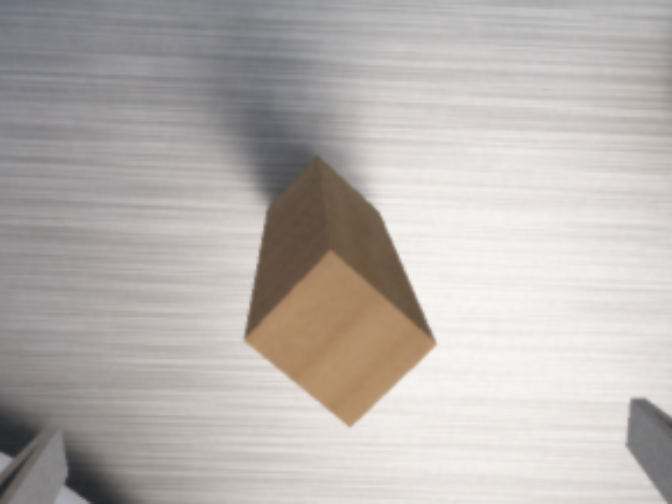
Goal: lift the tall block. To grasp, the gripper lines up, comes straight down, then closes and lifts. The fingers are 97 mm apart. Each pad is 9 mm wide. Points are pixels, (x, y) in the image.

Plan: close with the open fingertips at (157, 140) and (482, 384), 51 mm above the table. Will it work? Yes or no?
Yes
